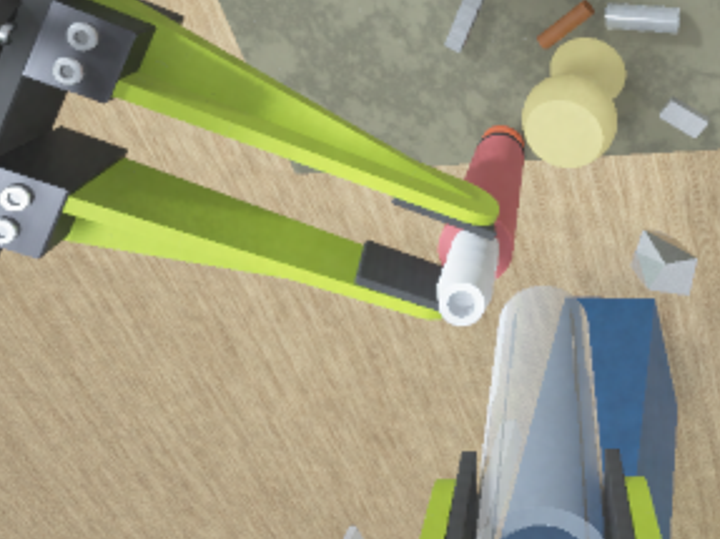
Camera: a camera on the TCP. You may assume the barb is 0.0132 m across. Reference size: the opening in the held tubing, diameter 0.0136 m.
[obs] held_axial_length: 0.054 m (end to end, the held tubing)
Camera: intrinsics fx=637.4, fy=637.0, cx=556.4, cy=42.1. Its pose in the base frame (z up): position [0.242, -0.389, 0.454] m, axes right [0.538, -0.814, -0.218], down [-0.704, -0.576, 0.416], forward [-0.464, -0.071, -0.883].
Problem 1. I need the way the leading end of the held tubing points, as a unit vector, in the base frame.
[-0.35, 0.04, -0.94]
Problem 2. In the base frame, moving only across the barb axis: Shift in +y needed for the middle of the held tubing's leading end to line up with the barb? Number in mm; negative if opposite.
15.8
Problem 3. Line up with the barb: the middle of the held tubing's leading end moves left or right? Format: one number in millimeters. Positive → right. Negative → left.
-18.7
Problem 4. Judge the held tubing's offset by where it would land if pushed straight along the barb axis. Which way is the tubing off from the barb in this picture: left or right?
right
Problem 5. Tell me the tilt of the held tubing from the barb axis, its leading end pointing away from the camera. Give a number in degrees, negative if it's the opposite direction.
-4
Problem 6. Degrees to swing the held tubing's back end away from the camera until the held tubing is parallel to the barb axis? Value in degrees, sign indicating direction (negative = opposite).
-4
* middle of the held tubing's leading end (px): (543, 325)
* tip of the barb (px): (461, 304)
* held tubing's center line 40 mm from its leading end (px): (541, 481)
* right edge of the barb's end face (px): (483, 306)
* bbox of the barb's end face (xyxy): [438, 282, 484, 325]
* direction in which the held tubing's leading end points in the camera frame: [-0.01, -0.17, 0.99]
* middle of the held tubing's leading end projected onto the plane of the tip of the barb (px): (543, 306)
